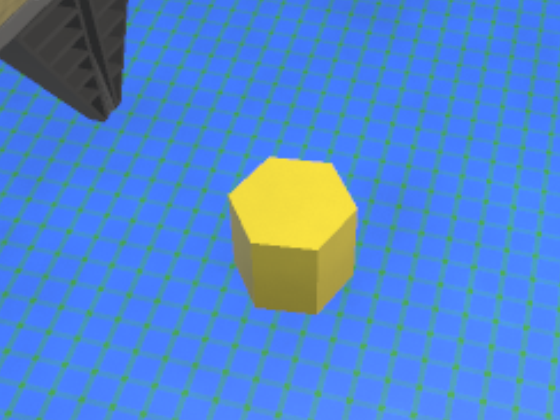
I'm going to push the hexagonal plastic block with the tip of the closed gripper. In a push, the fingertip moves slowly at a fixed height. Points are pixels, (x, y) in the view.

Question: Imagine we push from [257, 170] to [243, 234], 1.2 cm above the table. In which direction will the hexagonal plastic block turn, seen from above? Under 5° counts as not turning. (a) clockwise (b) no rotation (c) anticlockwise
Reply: c
